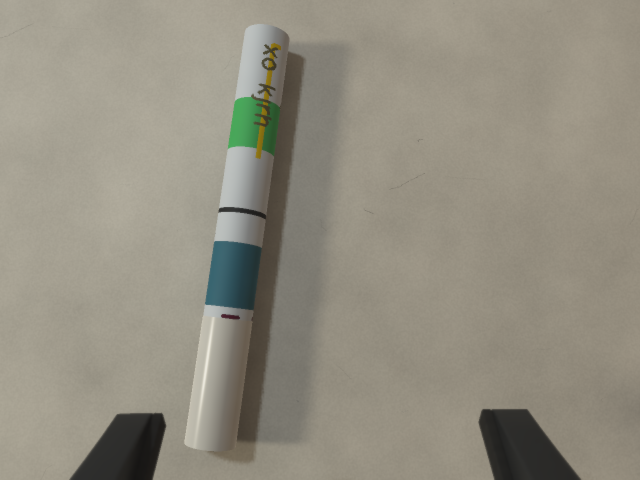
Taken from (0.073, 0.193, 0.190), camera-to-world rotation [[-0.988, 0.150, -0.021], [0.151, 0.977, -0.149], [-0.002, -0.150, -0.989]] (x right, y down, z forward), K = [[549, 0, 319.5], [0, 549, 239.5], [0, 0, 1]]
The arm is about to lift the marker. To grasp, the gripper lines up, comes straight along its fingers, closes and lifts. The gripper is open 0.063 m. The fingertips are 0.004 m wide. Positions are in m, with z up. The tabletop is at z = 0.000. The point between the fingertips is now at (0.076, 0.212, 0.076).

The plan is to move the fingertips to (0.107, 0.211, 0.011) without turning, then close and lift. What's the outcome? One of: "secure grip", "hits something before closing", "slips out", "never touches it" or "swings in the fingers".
secure grip

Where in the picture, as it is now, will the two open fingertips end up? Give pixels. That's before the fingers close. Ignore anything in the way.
(126, 395) and (324, 393)

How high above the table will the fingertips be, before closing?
0.011 m

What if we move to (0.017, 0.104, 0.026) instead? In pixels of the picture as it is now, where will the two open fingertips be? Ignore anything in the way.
(354, 19) and (550, 17)

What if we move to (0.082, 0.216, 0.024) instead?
(196, 407) and (410, 404)

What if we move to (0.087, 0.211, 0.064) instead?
(131, 411) and (415, 408)

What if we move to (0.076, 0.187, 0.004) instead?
(217, 305) and (403, 303)

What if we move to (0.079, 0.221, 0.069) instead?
(163, 462) and (461, 458)
